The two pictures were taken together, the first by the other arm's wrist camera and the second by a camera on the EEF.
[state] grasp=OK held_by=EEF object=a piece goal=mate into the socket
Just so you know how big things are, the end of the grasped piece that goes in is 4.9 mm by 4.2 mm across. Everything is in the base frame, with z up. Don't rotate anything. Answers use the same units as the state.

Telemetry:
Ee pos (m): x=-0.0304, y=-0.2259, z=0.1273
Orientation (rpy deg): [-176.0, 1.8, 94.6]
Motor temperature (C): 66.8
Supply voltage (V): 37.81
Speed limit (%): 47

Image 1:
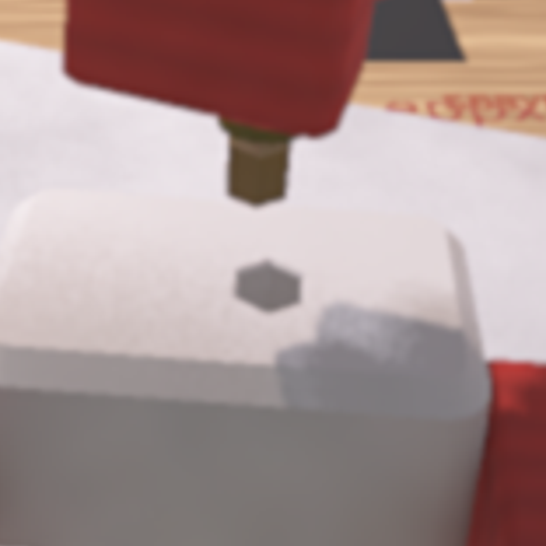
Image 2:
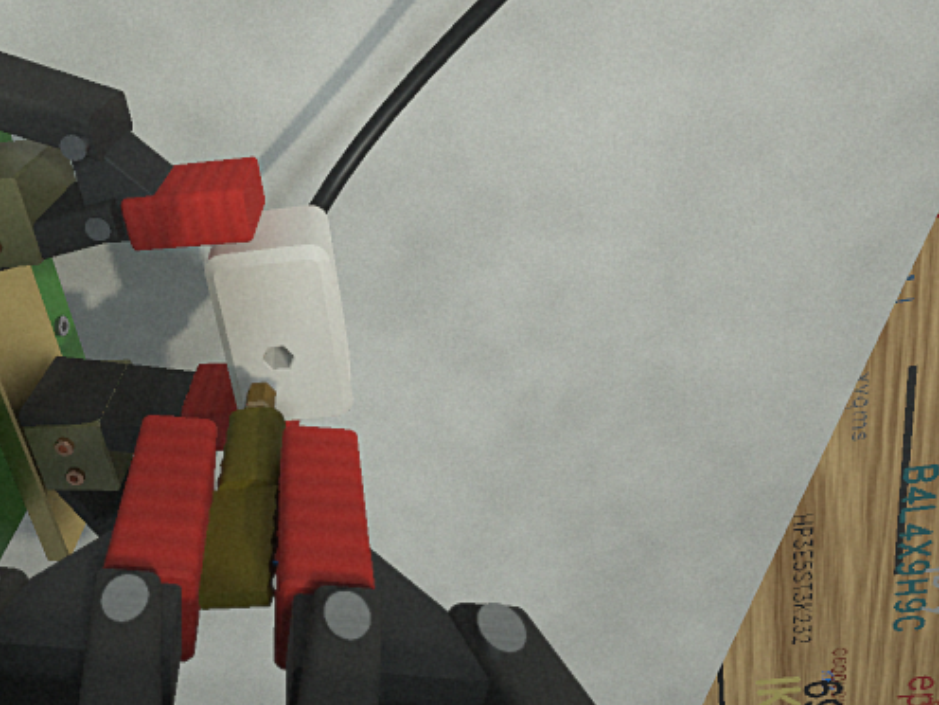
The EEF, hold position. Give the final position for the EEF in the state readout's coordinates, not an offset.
x=-0.0304, y=-0.2259, z=0.1273
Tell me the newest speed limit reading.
47%
